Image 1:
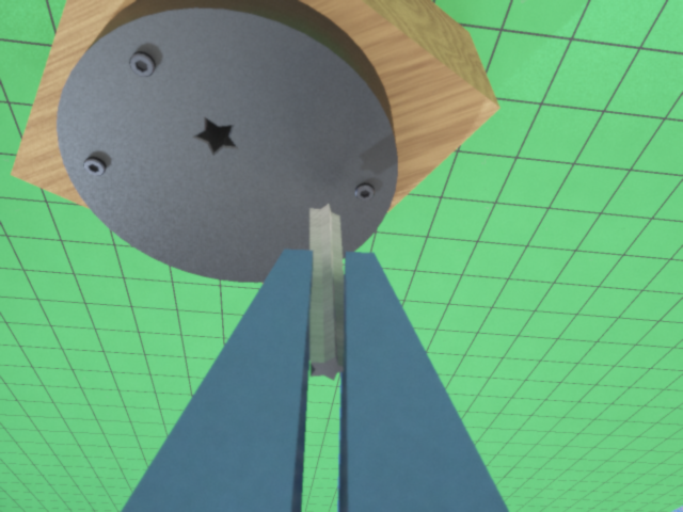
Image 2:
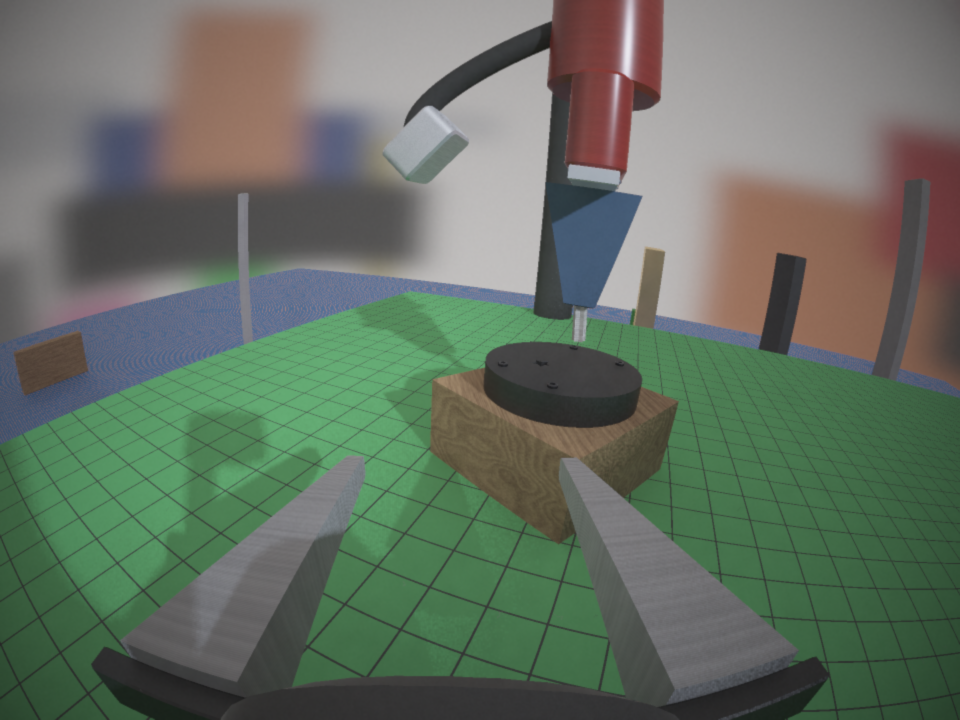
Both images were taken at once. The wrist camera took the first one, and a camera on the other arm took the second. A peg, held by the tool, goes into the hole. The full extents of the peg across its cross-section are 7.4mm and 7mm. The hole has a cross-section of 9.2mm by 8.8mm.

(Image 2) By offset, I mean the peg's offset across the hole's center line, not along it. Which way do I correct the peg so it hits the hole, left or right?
left
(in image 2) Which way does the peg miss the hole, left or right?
right
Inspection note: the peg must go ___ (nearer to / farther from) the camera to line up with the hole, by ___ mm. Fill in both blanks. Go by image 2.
Nearer to, 23.4 mm
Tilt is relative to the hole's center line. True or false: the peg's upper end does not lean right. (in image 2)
true
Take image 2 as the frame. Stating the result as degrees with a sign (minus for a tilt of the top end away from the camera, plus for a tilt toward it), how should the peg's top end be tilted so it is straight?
+2°
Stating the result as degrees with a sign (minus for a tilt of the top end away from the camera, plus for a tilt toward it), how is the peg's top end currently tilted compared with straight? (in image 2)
-2°
